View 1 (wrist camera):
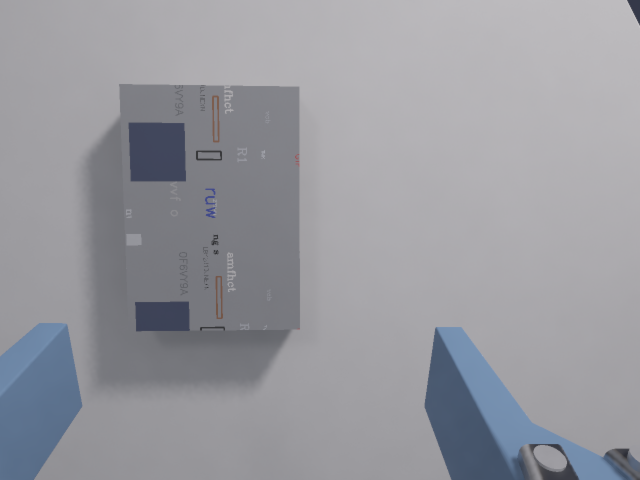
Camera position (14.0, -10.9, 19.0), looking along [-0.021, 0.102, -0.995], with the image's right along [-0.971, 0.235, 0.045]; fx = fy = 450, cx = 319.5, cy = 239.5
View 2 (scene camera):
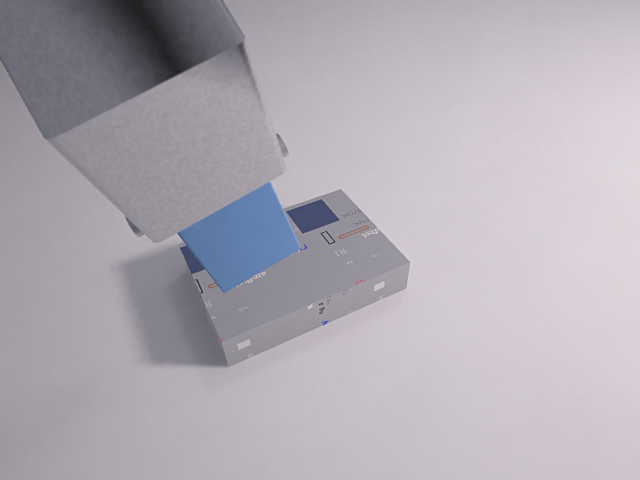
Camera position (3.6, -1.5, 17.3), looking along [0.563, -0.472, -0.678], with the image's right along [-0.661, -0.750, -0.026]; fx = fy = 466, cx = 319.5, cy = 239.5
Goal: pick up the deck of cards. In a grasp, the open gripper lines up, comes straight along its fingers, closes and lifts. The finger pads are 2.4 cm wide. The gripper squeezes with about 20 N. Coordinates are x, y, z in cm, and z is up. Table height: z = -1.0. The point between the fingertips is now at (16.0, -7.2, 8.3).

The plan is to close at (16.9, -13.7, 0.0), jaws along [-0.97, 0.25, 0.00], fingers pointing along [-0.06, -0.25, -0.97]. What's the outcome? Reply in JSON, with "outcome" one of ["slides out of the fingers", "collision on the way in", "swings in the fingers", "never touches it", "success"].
{"outcome": "success"}
